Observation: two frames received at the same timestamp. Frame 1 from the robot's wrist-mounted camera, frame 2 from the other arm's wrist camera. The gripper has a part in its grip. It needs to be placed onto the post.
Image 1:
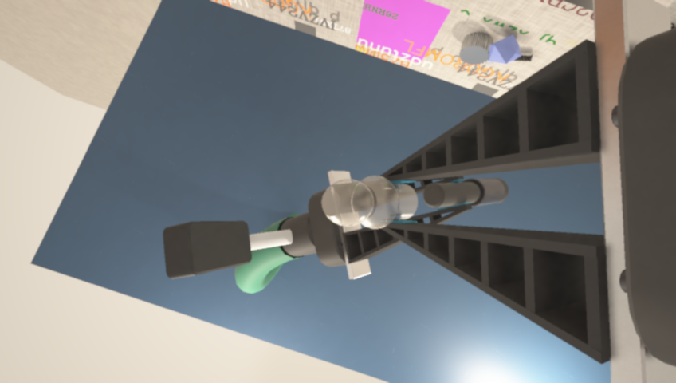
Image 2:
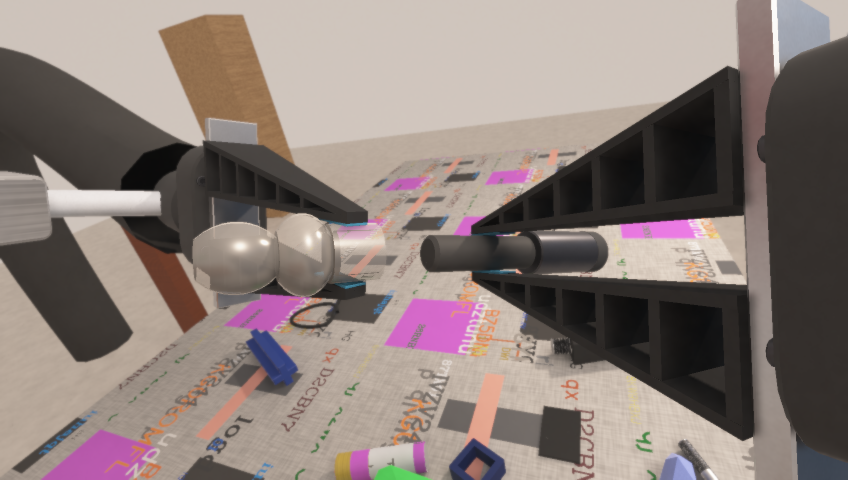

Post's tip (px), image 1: (432, 195)
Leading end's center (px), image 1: (402, 201)
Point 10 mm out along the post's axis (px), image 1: (422, 196)
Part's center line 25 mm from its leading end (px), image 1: (373, 202)
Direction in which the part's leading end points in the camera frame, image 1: [0.72, 0.01, 0.69]
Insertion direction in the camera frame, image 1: [0.74, -0.03, 0.67]
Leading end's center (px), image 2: (376, 251)
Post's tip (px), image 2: (427, 253)
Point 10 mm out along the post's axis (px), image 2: (403, 254)
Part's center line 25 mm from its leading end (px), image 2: (300, 255)
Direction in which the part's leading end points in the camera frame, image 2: [0.89, -0.03, 0.45]
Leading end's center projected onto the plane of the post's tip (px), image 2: (433, 250)
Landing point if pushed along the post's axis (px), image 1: (425, 199)
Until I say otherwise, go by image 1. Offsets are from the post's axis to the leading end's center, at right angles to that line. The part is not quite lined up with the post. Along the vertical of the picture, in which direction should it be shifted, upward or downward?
Upward
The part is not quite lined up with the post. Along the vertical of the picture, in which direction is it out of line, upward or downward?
Downward
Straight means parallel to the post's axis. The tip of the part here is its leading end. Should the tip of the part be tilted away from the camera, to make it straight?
No
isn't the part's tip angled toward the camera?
no
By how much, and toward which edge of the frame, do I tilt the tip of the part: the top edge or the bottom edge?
2.6° toward the top edge
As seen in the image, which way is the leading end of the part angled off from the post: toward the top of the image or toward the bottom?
bottom
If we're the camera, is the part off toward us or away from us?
away from us
